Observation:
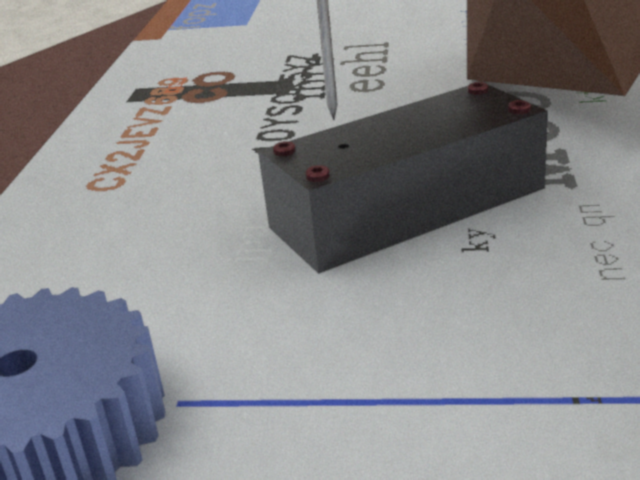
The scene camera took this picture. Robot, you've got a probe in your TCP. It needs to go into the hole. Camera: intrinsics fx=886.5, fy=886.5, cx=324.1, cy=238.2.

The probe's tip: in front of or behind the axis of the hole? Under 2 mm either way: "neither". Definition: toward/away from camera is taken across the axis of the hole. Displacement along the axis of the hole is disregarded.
neither
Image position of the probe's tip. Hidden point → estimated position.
(333, 120)
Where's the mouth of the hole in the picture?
(343, 146)
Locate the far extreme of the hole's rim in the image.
(343, 143)
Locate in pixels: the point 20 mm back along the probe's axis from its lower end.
(326, 46)
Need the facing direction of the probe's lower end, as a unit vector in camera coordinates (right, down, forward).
[0.09, 0.86, 0.51]
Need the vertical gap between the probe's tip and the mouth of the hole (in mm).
7.9 mm
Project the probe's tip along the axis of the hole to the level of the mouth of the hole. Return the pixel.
(336, 147)
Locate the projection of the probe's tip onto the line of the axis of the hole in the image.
(341, 118)
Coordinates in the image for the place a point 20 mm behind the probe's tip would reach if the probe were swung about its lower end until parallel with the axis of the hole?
(326, 46)
